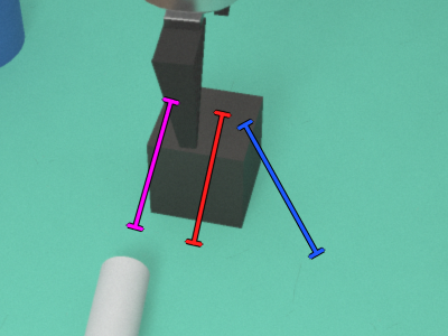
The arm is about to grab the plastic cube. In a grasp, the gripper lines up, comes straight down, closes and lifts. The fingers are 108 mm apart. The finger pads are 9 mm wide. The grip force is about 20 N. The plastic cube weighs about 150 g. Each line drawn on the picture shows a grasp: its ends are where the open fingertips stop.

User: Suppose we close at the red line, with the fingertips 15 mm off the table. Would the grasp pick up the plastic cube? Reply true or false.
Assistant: true
